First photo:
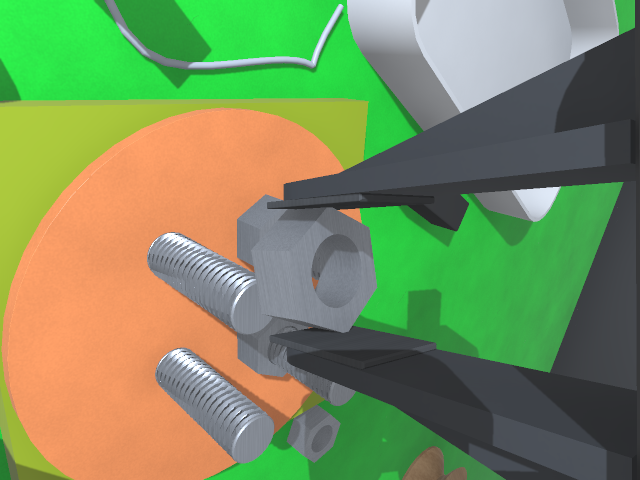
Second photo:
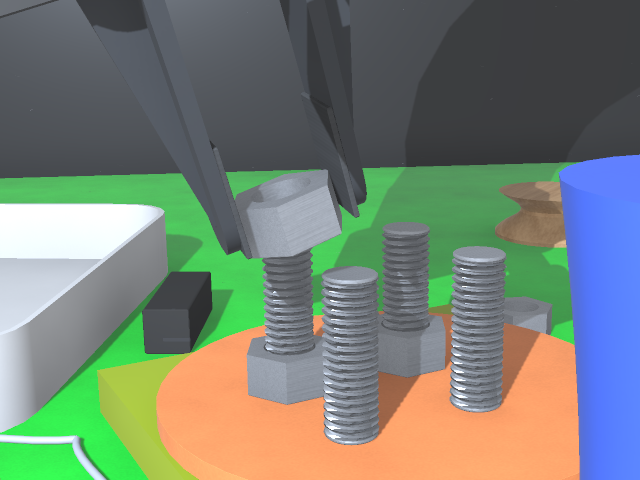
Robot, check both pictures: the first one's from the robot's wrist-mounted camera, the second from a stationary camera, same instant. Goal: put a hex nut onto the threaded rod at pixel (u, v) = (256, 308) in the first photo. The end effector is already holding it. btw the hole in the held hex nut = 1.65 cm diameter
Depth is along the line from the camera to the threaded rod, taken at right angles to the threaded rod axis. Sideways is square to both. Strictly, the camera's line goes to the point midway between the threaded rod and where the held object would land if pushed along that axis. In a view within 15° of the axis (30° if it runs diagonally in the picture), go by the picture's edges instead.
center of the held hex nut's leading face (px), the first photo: (296, 268)
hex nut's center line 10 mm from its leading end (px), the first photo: (326, 270)
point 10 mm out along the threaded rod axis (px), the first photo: (280, 323)
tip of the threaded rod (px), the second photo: (349, 273)
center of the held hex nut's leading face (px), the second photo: (295, 237)
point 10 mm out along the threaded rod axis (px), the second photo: (349, 237)
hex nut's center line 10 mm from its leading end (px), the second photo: (284, 202)
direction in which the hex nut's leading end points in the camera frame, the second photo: [0.28, 0.91, 0.32]
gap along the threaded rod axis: 11.1 mm
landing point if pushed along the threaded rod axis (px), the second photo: (296, 277)
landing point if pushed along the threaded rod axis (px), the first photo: (268, 254)
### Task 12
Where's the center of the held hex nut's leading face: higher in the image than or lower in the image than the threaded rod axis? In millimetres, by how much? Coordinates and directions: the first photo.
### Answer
higher, 13.6 mm
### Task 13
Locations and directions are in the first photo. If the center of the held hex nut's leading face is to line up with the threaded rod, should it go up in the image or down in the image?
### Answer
down
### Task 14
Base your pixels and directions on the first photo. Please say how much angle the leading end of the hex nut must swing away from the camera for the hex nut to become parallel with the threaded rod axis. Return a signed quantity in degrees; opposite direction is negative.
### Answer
-8
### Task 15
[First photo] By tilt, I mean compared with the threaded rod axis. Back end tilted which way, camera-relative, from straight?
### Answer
Toward the camera.
